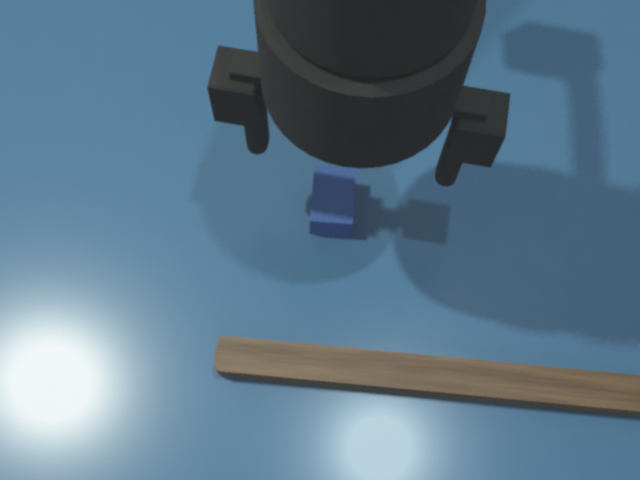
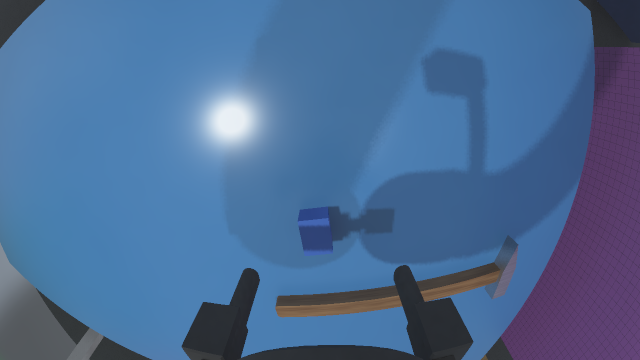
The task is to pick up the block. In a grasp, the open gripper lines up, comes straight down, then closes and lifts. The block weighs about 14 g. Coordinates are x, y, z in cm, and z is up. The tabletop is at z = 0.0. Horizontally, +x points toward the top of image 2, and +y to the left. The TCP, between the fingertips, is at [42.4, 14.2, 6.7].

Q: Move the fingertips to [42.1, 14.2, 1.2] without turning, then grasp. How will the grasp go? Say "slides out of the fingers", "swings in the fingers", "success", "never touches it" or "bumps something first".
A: success
